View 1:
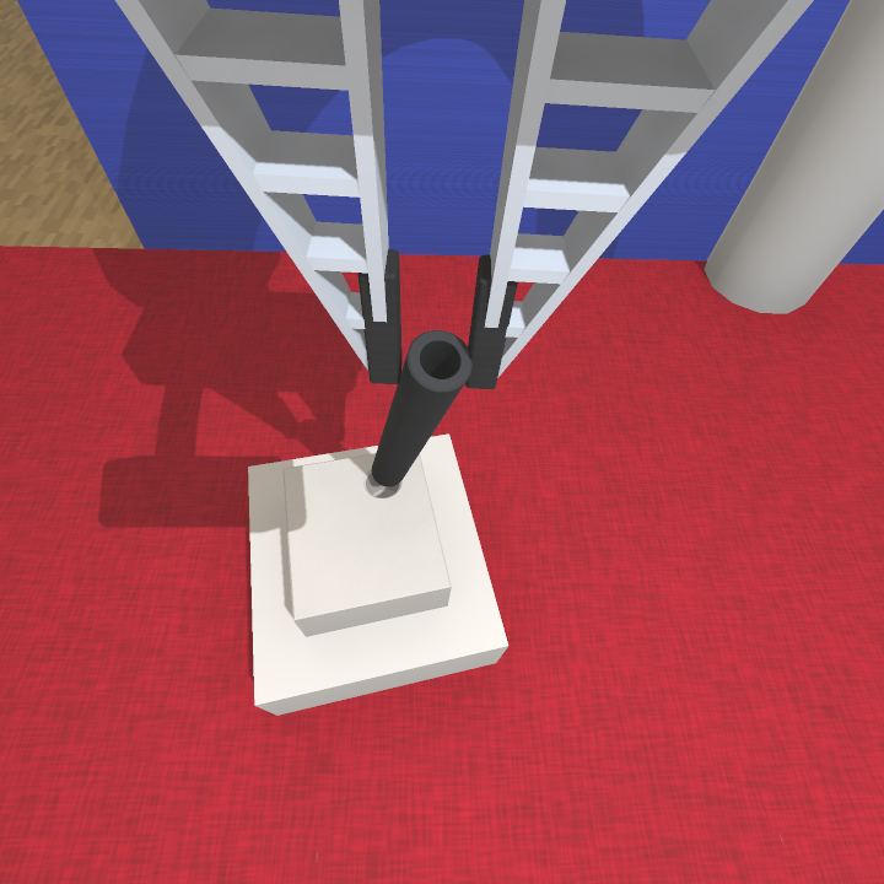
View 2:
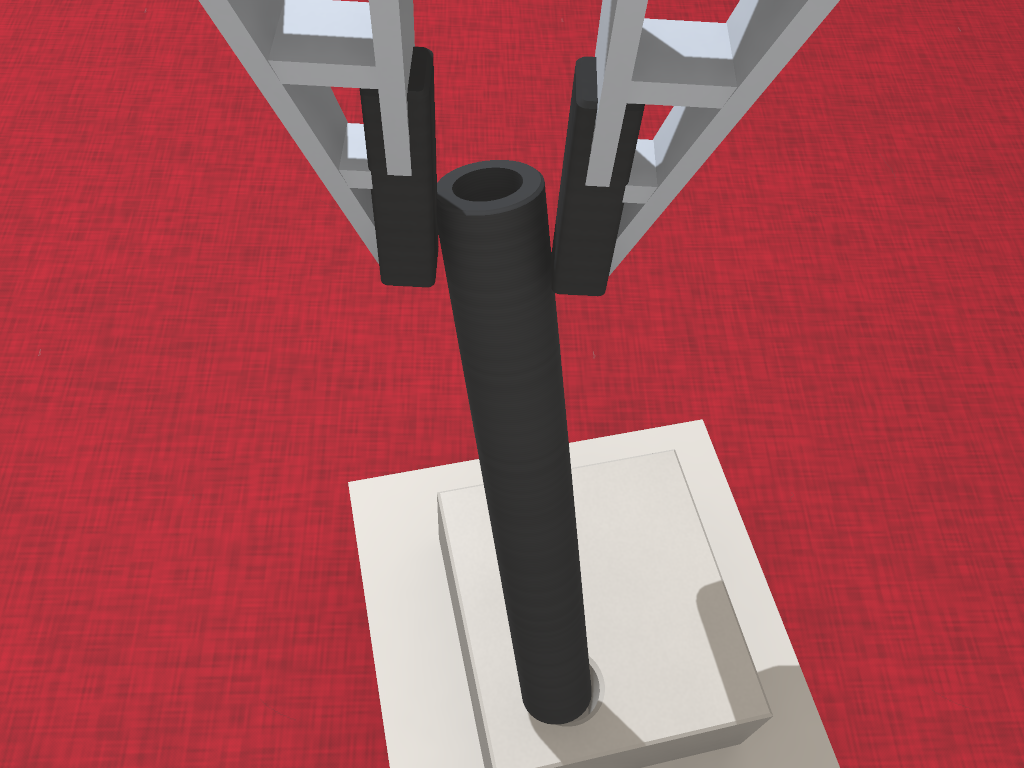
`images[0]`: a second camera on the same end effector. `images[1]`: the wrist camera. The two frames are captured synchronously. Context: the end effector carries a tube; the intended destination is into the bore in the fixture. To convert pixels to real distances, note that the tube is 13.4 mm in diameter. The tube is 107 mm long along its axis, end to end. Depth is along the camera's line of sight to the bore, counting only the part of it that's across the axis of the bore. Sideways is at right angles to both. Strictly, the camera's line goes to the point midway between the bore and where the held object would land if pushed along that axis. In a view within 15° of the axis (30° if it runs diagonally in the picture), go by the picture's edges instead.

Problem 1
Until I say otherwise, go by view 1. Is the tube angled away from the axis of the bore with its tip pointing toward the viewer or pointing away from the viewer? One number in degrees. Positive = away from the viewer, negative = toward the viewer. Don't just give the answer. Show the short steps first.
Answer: Tip at [388, 470]
50 mm back along its center line: [404, 436]
If it were straight, that would be at [382, 391]
The difference has a component of 41.5 px toward the viewer
At about 2.62 px/mm, that's 41.5 / 2.62 = 15.8 mm
Its upper end leans asin(15.8 / 50) = 18° that way, so its tip points away from the viewer
=> 18
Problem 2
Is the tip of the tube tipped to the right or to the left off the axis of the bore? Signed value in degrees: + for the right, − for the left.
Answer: -6
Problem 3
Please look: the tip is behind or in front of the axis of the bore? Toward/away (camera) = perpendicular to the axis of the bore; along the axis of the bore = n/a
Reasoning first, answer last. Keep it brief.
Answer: View 1: tip at [388, 470], bore at [382, 481]
View 2: tip at [556, 692], bore at [565, 685]
Let g be the gap along the axis, d the offset away from view 1's camera, and s the offset to the right in view 1
s ≈ 2.6 mm
In view 1 it looks 4.1 mm out along the axis: 0.48 g + 0.88 d - 0.01 s = 4.1
In view 2 it looks -1.8 mm out along the axis: 0.28 g - 0.83 d - 0.48 s = -1.8
Solving: g = 4.6 mm, d = 2.2 mm
=> Behind
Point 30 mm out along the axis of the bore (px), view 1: [378, 440]
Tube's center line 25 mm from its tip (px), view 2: [545, 612]
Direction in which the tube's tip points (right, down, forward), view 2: [0.11, 0.77, 0.63]
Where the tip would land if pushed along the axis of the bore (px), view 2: [554, 698]
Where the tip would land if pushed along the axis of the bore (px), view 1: [389, 476]
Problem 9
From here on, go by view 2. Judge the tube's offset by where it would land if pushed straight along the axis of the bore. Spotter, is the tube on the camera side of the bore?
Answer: Yes
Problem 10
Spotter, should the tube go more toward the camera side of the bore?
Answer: No
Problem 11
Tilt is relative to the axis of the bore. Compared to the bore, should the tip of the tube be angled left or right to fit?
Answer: Left.
